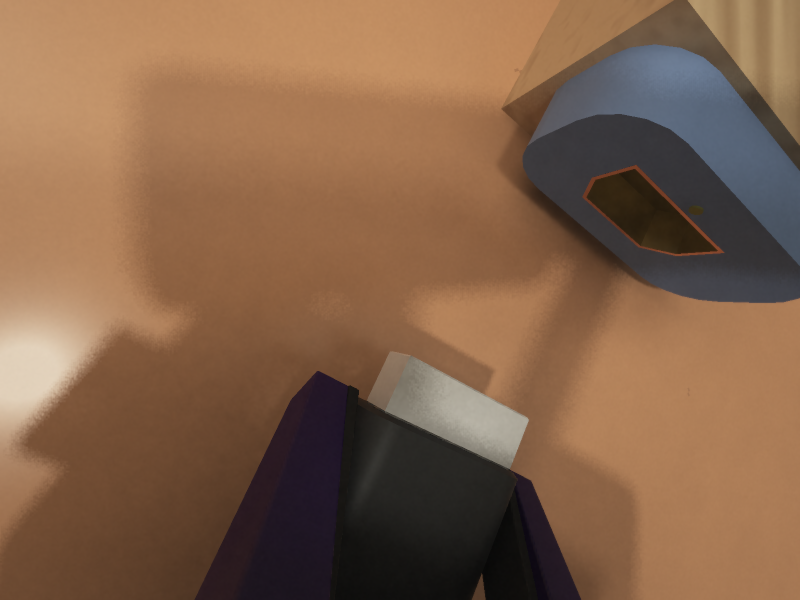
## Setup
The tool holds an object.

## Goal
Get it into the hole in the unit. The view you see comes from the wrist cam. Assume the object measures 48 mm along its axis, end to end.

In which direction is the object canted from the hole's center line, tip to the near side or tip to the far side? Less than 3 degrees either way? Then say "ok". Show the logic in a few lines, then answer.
If it were straight, the object would be seen about 87° from end-on
It's seen about 85° from end-on
Its back end leans 87 - 85 = 2° to the near side, so its tip points to the far side
Answer: ok

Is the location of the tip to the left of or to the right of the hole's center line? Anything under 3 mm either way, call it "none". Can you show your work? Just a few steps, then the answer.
Tip at x=452, y=382, hole at x=644, y=217
Gap along the axis ≈ 41.5 mm
Pushed straight in, it lands at x=560, y=168
Its miss has a component of 97.7 px left
Scale that way ≈ 6.03 px/mm
Offset = 97.7 / 6.03 = 16.2 mm
Answer: left

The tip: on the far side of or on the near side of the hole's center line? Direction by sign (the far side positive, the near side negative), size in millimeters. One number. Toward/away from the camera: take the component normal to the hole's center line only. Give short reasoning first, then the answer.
Tip at x=452, y=382, hole at x=644, y=217
Gap along the axis ≈ 41.5 mm
Pushed straight in, it lands at x=560, y=168
Its miss has a component of 19.5 px to the near side
Scale that way ≈ 3.25 px/mm
Offset = 19.5 / 3.25 = 6.0 mm
Answer: -6.0

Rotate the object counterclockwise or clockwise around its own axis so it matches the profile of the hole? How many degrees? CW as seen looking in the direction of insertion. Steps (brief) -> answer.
Across its tip, its midline runs from x=393, y=351 to x=505, y=410
Matched to the hole, that would run from x=393, y=351 to x=505, y=410
So it's rolled about 0°
Answer: 0 degrees
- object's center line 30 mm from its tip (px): x=369, y=573
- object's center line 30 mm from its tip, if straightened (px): x=360, y=565
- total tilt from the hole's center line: 4 degrees
